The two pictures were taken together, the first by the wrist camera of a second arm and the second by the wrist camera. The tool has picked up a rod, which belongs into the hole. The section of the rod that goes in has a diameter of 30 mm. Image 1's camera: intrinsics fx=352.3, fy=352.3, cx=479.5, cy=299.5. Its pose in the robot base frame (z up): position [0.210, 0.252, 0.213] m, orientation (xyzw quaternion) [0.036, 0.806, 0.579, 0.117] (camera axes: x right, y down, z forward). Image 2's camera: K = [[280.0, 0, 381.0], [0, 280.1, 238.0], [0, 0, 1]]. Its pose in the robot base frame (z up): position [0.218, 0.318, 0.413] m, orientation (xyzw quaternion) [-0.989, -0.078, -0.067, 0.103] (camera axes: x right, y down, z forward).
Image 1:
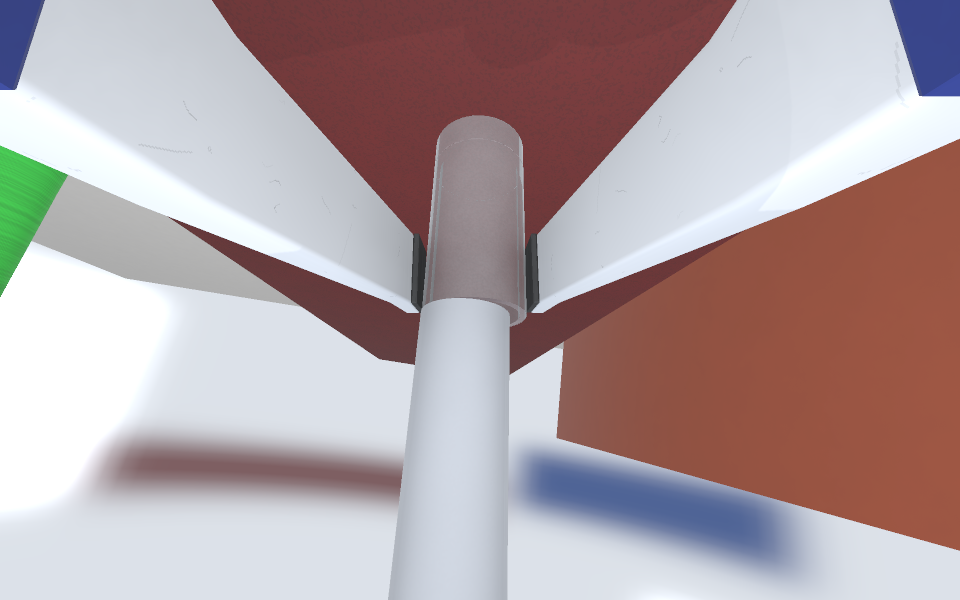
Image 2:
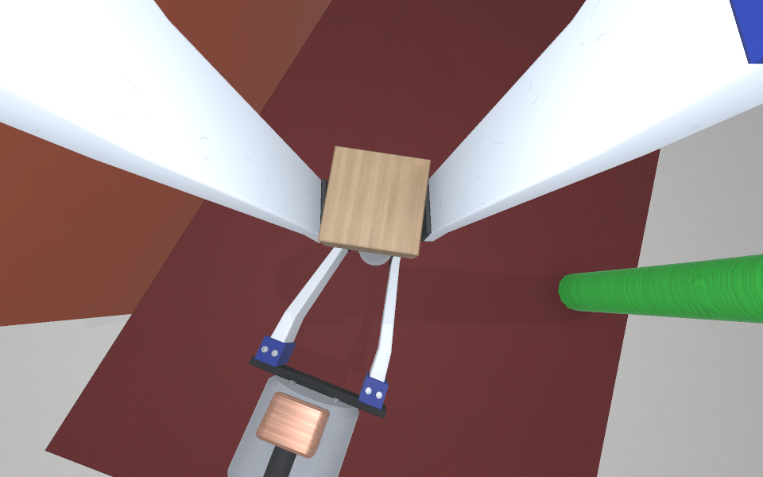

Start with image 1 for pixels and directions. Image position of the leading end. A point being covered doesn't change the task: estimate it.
(465, 315)
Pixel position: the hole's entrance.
(474, 315)
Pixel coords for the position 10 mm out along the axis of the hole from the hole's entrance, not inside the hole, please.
(473, 343)
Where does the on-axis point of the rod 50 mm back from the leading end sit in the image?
(455, 480)
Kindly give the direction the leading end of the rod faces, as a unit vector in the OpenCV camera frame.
[0.04, -0.92, 0.39]
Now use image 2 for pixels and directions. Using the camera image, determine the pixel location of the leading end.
(375, 243)
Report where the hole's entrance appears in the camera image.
(375, 235)
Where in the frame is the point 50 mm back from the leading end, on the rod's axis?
(375, 234)
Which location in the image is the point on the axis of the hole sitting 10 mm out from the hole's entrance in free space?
(375, 233)
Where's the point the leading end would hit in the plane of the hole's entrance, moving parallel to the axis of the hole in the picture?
(375, 244)
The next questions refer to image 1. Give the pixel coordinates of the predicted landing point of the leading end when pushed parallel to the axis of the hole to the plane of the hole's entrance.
(465, 309)
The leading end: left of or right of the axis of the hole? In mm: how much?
Left, 3.1 mm
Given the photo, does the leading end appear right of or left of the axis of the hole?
Left
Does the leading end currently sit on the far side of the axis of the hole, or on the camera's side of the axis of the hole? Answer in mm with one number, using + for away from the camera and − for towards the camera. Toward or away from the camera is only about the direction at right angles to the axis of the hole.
-6.8
